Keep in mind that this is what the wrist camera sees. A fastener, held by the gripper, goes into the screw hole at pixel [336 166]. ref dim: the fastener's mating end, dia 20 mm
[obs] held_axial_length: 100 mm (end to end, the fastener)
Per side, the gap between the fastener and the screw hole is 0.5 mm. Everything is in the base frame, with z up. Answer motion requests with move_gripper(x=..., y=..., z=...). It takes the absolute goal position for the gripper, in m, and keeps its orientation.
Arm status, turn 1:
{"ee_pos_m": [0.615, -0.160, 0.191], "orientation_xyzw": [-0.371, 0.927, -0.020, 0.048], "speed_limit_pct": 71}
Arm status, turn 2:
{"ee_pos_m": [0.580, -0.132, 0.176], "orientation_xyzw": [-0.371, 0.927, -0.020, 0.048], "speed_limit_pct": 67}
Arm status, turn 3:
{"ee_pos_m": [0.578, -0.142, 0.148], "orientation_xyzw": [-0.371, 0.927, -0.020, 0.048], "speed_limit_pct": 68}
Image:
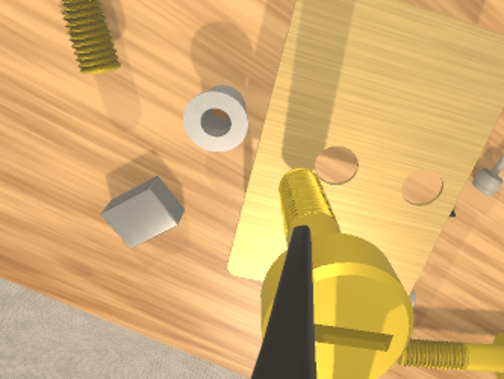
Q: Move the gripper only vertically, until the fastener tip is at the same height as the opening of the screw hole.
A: move_gripper(x=0.578, y=-0.142, z=0.138)

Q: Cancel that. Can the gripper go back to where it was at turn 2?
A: move_gripper(x=0.580, y=-0.132, z=0.176)

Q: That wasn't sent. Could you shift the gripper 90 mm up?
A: move_gripper(x=0.578, y=-0.142, z=0.238)
